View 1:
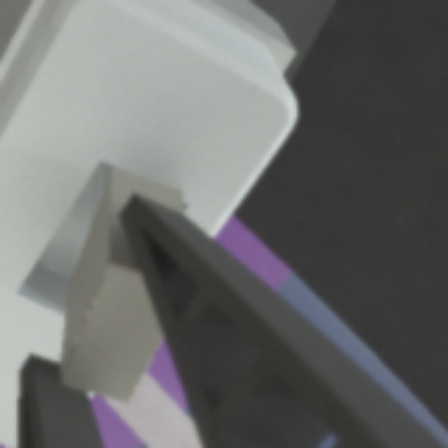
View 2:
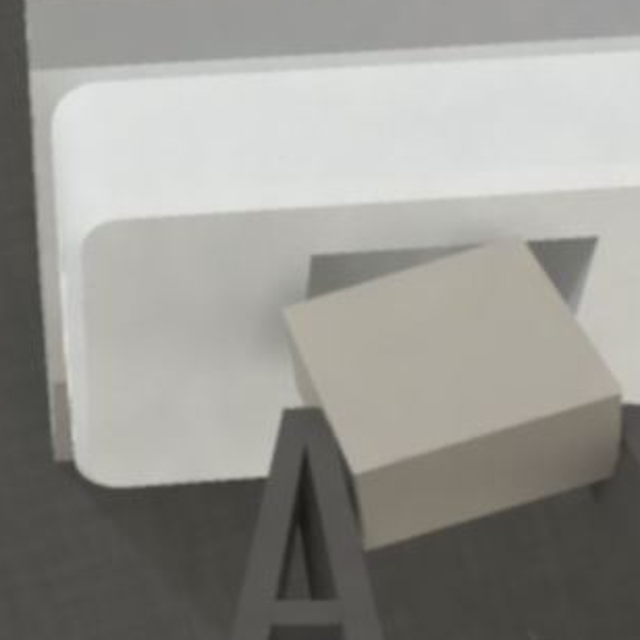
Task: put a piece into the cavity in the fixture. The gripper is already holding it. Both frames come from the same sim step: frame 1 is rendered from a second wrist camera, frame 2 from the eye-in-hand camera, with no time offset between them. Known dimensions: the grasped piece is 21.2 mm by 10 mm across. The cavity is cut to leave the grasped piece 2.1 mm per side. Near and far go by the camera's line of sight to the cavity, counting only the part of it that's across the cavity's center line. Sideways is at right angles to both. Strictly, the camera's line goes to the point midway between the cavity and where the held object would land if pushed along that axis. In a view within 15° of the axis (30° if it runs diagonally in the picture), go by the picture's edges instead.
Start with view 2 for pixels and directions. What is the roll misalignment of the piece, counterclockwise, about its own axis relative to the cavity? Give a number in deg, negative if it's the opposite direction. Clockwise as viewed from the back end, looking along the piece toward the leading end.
13
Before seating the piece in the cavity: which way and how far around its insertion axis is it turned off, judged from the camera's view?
counterclockwise 13°
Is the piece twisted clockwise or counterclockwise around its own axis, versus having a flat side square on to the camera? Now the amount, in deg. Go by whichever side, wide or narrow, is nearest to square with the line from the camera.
Clockwise, 16°
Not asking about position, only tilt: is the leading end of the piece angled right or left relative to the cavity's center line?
Left
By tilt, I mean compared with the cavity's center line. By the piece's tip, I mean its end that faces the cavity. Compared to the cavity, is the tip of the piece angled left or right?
Left.
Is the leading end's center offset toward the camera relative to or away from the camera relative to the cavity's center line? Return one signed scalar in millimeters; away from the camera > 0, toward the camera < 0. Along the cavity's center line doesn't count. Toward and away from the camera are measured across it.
-2.9
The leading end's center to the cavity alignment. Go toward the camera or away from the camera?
Away
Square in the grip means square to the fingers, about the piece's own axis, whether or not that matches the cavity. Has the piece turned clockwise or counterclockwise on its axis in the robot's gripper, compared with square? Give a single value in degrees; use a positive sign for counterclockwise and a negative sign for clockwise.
13
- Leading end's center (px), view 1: (123, 239)
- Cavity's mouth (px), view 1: (99, 250)
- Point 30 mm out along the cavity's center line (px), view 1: (100, 389)
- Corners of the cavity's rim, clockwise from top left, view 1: (100, 159), (189, 205), (97, 332), (15, 293)
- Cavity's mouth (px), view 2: (443, 308)
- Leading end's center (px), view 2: (403, 312)
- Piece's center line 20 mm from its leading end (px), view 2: (488, 471)
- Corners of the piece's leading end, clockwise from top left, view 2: (280, 307), (518, 233), (520, 318), (296, 387)
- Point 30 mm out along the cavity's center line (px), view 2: (545, 563)
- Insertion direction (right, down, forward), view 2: [-0.09, -0.72, 0.69]
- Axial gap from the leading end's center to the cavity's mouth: 1.7 mm
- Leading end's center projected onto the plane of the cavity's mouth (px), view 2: (399, 300)
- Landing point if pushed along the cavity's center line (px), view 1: (122, 232)
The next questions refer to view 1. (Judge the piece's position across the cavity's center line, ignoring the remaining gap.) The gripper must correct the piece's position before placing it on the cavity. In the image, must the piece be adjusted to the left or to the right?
To the left
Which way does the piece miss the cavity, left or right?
right
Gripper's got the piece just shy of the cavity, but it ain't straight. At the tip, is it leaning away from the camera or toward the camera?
Toward
